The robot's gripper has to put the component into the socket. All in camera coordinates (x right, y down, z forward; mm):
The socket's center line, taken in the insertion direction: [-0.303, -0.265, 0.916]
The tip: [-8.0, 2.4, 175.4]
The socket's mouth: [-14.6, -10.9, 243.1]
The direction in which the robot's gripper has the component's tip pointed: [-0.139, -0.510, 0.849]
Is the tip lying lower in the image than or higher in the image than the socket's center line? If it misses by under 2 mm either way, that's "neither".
Higher
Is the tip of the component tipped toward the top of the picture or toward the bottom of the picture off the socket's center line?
Up
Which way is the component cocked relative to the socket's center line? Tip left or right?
Right
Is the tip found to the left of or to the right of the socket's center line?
Left
